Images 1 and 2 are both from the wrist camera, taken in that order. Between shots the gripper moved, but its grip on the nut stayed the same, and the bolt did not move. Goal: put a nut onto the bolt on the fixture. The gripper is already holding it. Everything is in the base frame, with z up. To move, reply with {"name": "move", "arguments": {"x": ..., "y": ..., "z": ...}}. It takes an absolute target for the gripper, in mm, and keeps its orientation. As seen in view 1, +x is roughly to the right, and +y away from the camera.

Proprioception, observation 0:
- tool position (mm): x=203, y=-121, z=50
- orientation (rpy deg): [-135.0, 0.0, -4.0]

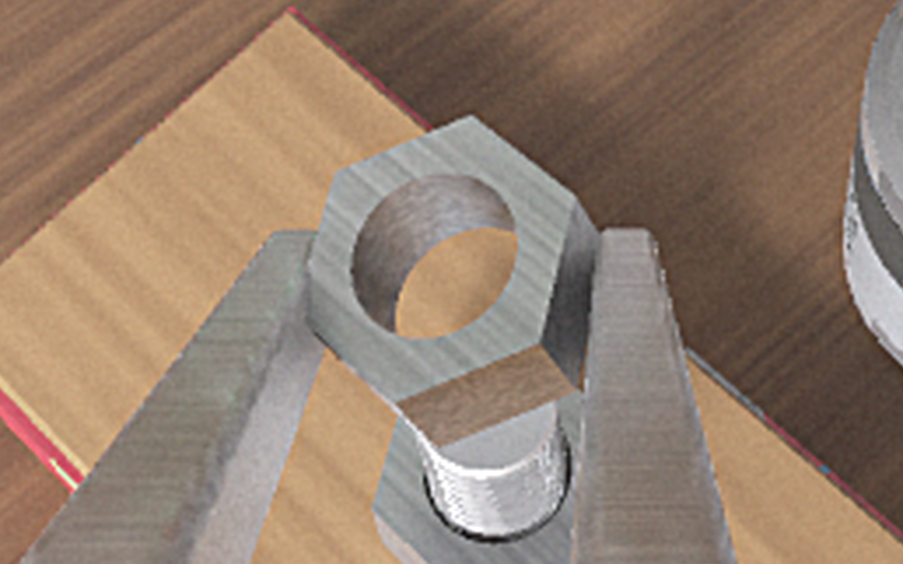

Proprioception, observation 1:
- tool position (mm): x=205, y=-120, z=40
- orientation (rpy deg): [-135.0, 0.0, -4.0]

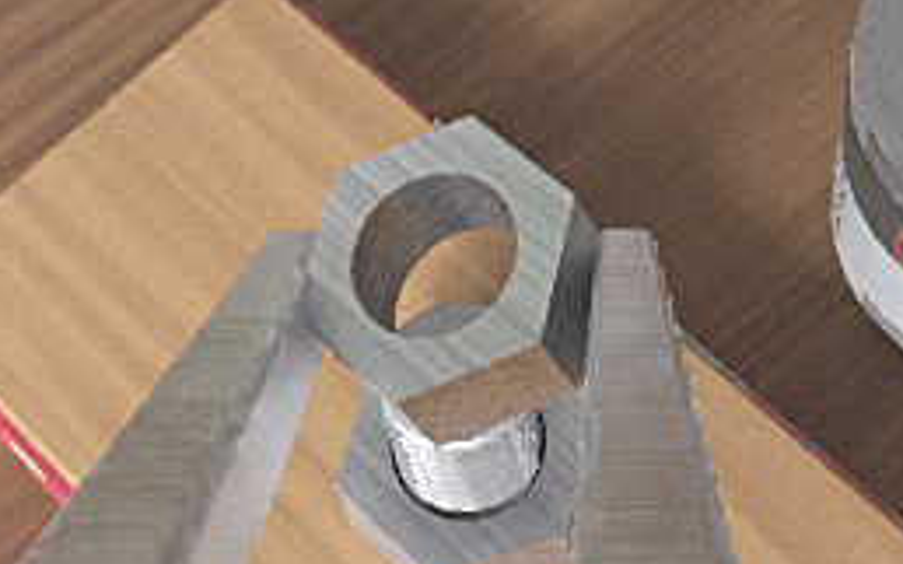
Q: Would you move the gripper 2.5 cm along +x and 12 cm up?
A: {"name": "move", "arguments": {"x": 230, "y": -120, "z": 160}}
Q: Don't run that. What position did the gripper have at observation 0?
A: x=203, y=-121, z=50
